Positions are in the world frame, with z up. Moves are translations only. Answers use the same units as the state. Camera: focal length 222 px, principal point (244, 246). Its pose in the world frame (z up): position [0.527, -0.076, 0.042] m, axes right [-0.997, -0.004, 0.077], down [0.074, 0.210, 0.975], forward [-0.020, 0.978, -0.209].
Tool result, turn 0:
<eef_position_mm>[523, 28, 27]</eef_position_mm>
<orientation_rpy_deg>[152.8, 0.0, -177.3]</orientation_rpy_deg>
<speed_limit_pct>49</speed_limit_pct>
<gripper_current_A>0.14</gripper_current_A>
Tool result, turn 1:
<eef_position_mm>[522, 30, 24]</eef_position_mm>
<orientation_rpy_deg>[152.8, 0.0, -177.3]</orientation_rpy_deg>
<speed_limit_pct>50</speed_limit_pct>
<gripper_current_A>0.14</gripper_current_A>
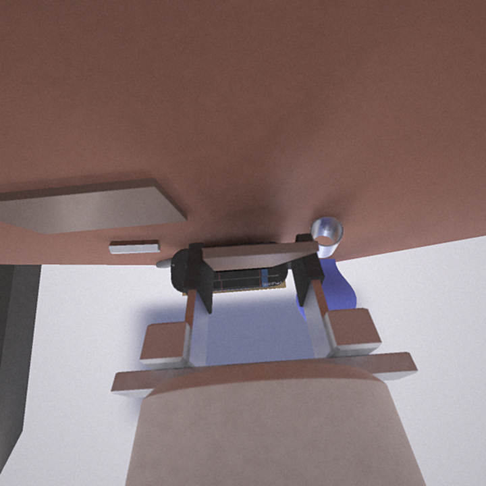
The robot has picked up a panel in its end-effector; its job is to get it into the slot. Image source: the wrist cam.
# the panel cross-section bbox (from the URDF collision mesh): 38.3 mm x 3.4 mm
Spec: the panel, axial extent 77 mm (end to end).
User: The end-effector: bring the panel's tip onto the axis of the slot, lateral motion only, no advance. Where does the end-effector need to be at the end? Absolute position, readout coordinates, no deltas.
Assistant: [522, 30, 24]
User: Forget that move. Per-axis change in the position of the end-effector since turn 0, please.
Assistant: [-1, 2, -3]
